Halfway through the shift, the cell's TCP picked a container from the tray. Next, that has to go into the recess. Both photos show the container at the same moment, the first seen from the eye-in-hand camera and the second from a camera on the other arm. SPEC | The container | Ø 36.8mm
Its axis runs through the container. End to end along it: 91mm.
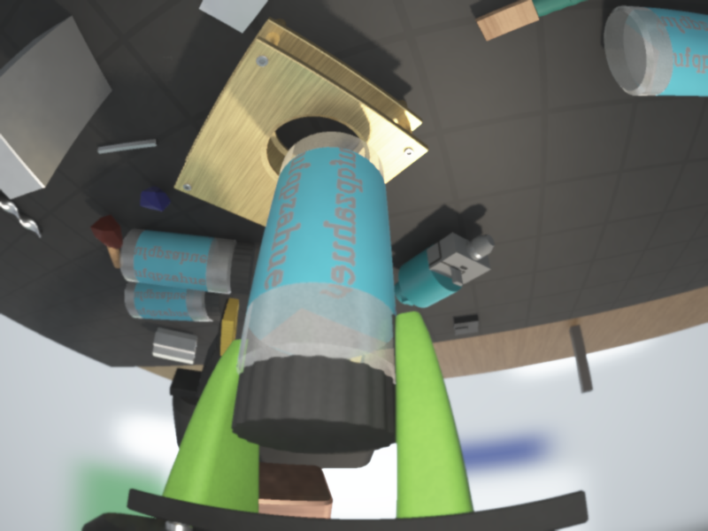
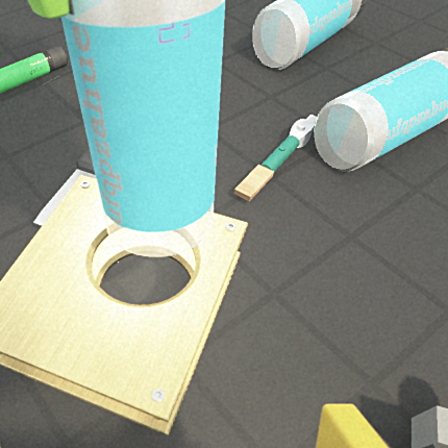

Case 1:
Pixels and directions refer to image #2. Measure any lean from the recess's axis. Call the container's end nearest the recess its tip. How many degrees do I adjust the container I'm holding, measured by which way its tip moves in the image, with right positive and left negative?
-2°
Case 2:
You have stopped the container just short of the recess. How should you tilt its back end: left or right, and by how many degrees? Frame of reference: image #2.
Right, 2°
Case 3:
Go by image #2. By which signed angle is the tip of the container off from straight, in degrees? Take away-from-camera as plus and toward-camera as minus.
-8°
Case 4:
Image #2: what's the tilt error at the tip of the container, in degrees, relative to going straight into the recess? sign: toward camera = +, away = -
+8°
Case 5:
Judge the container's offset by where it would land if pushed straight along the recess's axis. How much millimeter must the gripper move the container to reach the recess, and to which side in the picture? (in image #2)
6.7 mm to the left
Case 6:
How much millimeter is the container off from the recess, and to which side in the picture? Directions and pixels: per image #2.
6.7 mm to the right
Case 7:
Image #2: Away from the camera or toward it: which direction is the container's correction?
Toward the camera.
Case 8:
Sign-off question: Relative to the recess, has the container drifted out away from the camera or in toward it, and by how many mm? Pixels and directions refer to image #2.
Out away from the camera, 5.0 mm
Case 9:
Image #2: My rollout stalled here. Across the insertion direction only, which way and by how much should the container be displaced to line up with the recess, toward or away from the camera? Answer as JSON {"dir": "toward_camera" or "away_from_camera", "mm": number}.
{"dir": "toward_camera", "mm": 5.0}
